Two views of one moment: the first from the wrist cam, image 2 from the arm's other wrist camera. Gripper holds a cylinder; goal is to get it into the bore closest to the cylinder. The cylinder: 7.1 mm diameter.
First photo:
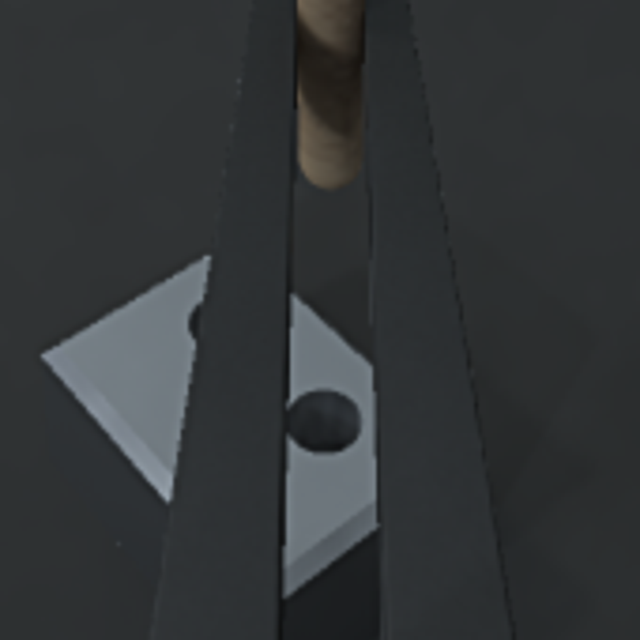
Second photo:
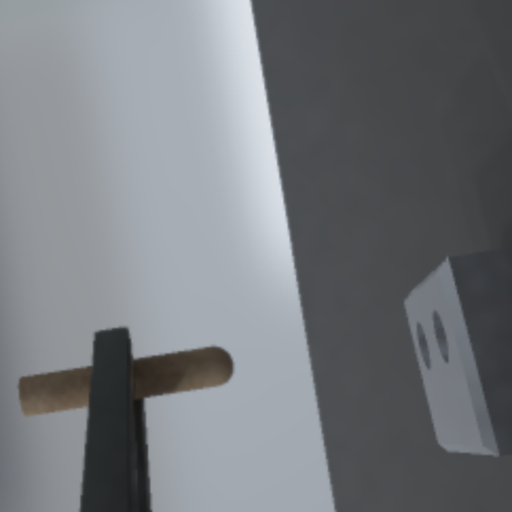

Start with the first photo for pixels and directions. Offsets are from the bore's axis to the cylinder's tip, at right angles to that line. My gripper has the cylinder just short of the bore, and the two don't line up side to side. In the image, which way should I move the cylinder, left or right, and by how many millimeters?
Left, 0.9 mm
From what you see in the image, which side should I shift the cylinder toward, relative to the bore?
The left
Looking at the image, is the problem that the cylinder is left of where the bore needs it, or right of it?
It's right of it.
